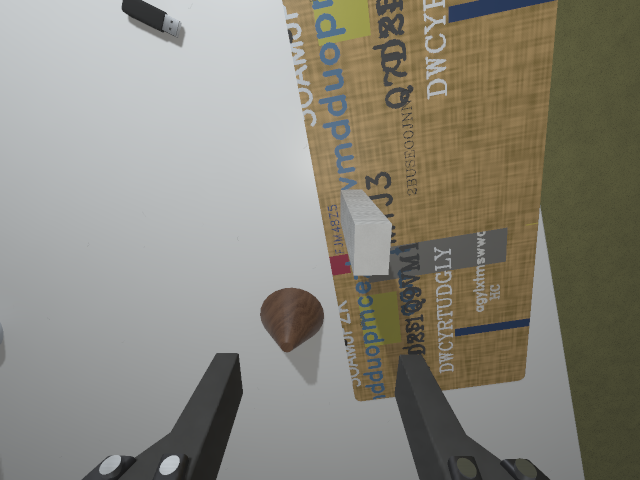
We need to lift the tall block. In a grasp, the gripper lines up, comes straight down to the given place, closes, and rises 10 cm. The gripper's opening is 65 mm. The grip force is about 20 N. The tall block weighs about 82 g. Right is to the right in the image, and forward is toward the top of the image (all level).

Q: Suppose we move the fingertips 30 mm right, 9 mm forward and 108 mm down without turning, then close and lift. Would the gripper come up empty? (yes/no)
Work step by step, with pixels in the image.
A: Open fingertips: [316, 254] and [400, 255]
Their height above the table: 84 mm
Way in: clear.
The fingers overlap it by 42 mm from their tips.
Width at the pads: 21 mm
Once gripped, the pads press on it head-on.
Weight: about 82 g
Center of mass: [358, 222], 15 mm horizontally from the middle of where it's gripped
The pads can hold that.
Answer: no
